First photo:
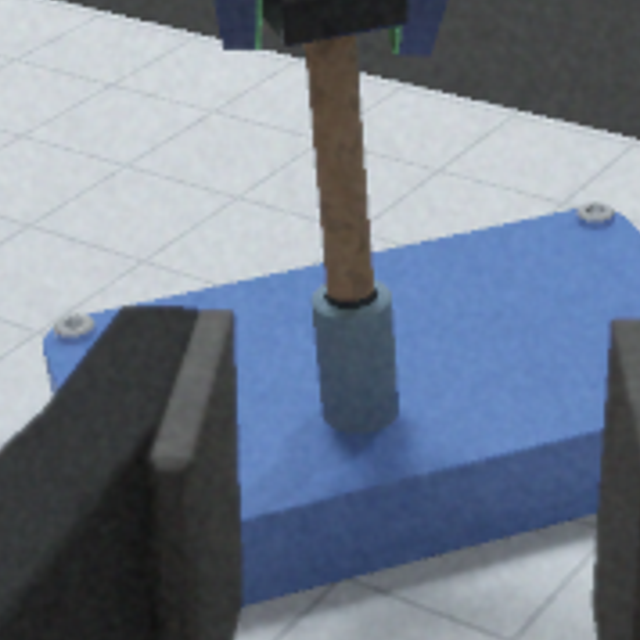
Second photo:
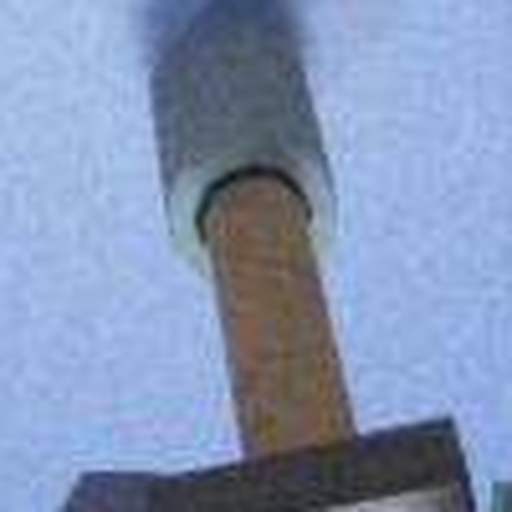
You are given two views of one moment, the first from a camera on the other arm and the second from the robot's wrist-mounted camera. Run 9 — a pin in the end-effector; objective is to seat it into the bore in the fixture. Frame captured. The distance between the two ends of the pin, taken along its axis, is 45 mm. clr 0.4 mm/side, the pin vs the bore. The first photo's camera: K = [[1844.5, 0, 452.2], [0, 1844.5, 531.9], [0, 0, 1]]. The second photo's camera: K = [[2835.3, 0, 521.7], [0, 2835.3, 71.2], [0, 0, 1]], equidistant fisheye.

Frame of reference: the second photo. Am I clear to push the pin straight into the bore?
Yes. It's lined up and straight, so guide it straight in.
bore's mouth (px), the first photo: (351, 295)
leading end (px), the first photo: (350, 288)
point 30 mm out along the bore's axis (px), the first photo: (335, 90)
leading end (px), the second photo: (255, 225)
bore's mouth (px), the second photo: (253, 217)
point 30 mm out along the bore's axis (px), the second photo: (302, 465)
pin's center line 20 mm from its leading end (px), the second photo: (287, 384)
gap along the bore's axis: 1 mm
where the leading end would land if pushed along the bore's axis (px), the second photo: (254, 217)
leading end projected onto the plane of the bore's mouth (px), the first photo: (351, 295)
